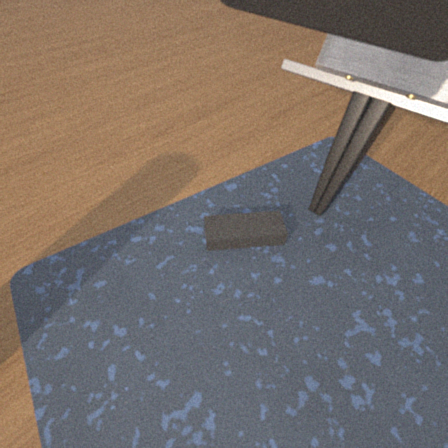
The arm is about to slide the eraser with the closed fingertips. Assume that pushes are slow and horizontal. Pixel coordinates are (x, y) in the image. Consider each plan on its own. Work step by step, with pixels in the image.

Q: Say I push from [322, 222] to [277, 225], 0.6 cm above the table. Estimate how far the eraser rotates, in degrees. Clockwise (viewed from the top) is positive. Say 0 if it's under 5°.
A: Center of mass: [244, 230]
Looking along the push, its line passes 0.3 cm right of the center of mass.
That leaves almost no lever to turn it.
Answer: 0

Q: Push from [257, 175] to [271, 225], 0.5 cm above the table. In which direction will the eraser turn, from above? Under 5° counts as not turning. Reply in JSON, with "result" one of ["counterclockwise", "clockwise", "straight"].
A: Center of mass: [244, 230]
Looking along the push, its line passes 2.1 cm left of the center of mass.
Pushing on the left turns it clockwise.
Answer: {"result": "clockwise"}

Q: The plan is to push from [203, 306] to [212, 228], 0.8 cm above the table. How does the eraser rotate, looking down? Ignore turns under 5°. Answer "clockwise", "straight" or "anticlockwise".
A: Center of mass: [244, 230]
Looking along the push, its line passes 2.2 cm left of the center of mass.
Pushing on the left turns it clockwise.
Answer: clockwise

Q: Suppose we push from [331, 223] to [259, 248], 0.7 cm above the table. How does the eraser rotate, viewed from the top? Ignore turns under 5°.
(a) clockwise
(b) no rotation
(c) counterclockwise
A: Center of mass: [244, 230]
Looking along the push, its line passes 1.9 cm left of the center of mass.
Pushing on the left turns it clockwise.
Answer: a

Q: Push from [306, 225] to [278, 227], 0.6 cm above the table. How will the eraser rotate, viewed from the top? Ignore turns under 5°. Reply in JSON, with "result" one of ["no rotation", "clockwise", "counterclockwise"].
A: Center of mass: [244, 230]
The line of the push goes through the center of mass.
That leaves almost no lever to turn it.
Answer: {"result": "no rotation"}
